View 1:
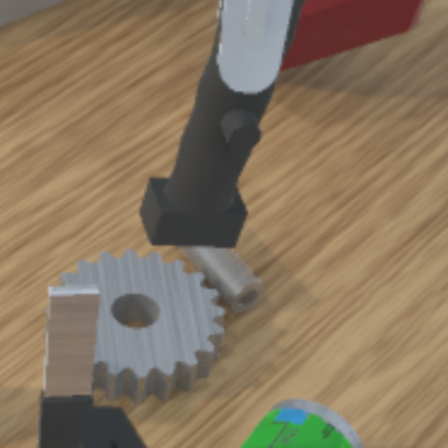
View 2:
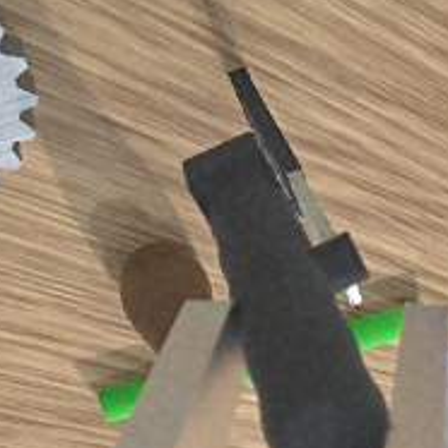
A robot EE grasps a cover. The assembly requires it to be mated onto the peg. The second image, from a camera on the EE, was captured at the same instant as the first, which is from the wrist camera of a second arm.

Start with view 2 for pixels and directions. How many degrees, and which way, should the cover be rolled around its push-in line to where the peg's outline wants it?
4° clockwise.
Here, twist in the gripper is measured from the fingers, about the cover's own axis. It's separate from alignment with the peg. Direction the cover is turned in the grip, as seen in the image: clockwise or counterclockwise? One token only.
counterclockwise
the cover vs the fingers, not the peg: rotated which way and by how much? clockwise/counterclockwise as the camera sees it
counterclockwise, 20°
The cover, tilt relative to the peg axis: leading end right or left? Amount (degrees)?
right, 1 degree
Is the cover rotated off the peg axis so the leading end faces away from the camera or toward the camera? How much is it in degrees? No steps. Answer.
away, 9 degrees
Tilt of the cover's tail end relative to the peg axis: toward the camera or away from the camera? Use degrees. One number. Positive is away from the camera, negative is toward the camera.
-9
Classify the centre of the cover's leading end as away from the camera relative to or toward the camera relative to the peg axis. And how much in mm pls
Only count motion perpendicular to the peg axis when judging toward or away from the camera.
toward, 24.8 mm
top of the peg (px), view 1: x=74, y=287
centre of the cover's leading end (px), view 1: x=186, y=230
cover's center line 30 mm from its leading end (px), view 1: x=229, y=106
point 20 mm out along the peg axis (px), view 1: x=80, y=211
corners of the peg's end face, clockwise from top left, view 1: x=52, y=286, x=96, y=284, x=97, y=288, x=52, y=291
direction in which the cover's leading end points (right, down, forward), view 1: [-0.19, 0.64, 0.74]
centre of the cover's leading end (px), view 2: x=247, y=202
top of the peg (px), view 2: x=350, y=282
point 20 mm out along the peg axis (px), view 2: x=389, y=352
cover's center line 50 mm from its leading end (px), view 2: x=309, y=373
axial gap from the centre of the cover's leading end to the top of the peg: 4.9 mm
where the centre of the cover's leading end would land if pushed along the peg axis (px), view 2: x=240, y=186
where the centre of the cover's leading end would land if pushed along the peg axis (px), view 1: x=184, y=247
